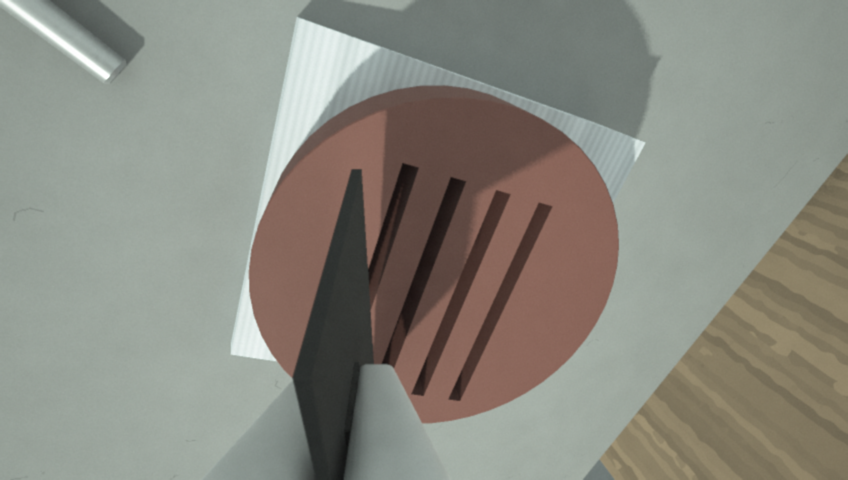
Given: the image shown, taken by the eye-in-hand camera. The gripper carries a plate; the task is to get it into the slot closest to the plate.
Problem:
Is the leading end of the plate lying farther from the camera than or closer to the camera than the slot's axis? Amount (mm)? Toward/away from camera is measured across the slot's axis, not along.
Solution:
3 mm closer
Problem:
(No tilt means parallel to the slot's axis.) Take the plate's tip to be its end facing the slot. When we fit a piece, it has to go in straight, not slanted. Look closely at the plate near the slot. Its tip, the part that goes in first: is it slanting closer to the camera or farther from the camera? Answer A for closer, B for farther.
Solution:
A
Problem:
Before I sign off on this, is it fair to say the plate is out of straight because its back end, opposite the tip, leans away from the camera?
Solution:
Yes
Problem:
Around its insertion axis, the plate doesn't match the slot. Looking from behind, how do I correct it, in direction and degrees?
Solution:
Clockwise by 18°
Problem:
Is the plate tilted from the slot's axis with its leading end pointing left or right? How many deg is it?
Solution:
8° right
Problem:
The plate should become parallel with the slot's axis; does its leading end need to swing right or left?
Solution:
Left
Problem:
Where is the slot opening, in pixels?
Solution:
(370, 286)
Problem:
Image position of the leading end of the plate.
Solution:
(365, 291)
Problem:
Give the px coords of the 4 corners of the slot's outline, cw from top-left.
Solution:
(402, 162), (419, 167), (345, 385), (331, 383)
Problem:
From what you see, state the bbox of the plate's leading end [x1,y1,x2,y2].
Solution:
[352, 171, 374, 376]
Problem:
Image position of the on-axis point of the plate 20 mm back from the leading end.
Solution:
(355, 356)
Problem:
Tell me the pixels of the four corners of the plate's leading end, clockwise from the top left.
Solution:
(352, 171), (362, 172), (374, 376), (367, 376)
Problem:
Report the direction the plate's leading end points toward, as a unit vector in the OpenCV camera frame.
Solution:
[0.00, -0.58, 0.81]
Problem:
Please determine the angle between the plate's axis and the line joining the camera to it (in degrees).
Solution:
43
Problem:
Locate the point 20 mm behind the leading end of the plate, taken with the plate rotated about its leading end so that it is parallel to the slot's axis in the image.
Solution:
(368, 344)
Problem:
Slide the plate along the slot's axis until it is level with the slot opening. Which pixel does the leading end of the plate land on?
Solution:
(364, 275)
